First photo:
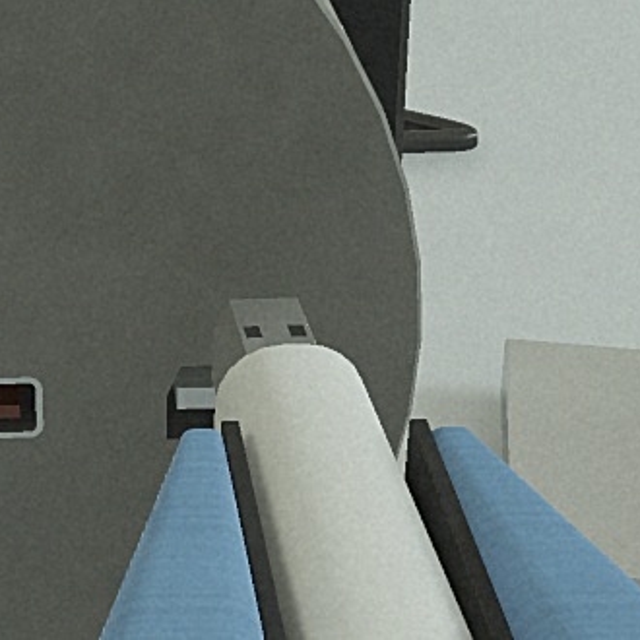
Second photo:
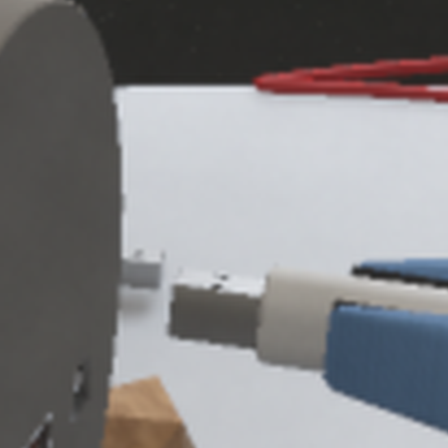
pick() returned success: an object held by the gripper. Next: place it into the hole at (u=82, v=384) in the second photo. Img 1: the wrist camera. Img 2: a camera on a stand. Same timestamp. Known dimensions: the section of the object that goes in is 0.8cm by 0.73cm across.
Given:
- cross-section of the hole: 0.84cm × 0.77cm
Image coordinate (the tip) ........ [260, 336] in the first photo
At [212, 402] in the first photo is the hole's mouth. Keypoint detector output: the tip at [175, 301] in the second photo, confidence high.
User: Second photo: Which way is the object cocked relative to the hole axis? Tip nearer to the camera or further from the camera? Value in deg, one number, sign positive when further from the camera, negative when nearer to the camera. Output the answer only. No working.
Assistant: -2
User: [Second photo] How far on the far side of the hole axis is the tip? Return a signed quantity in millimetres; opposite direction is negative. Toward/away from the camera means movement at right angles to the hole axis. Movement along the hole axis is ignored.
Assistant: -3.1
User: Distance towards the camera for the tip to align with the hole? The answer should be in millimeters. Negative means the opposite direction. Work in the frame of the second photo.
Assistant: -3.1
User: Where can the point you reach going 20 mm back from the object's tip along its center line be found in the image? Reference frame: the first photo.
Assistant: [307, 473]
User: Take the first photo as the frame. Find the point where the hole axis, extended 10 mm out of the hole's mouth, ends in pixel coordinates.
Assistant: [225, 464]
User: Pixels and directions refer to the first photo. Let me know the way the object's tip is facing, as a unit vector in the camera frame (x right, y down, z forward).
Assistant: [-0.04, -0.38, 0.92]
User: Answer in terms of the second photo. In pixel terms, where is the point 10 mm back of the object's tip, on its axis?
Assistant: [249, 311]
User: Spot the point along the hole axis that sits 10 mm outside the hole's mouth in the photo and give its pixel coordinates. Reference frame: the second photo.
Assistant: [154, 397]
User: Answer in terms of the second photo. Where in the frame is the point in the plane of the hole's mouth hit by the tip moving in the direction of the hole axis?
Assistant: [93, 288]
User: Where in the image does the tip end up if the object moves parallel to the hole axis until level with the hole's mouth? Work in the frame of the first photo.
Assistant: [244, 273]
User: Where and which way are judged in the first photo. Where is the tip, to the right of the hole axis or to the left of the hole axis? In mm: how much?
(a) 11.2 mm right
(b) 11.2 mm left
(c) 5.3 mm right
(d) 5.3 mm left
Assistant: c
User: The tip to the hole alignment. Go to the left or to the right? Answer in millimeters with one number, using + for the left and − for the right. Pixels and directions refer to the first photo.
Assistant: 5.3
